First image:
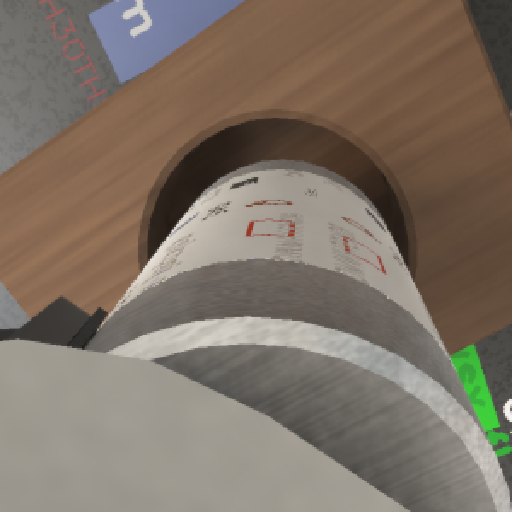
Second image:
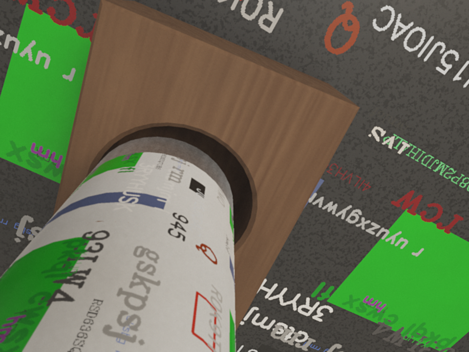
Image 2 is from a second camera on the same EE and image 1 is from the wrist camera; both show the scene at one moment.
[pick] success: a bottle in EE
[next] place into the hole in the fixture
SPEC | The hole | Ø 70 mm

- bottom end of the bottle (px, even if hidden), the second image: [162, 202]

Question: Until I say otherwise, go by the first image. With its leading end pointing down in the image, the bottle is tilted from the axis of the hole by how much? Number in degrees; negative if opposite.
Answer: 0
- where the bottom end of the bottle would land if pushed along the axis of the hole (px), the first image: [284, 280]
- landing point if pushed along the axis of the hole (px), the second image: [162, 201]

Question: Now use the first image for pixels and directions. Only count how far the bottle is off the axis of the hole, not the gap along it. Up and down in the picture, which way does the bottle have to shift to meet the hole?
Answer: Up

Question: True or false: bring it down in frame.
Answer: False
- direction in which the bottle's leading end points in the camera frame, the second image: [-0.01, -0.42, 0.91]
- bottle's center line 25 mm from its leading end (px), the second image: [150, 236]
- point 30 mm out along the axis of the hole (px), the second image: [159, 248]
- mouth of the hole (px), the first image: [277, 265]
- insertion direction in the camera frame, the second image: [-0.01, -0.42, 0.91]
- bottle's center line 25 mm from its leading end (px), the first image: [281, 309]
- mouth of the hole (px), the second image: [171, 205]
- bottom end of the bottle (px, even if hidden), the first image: [284, 281]
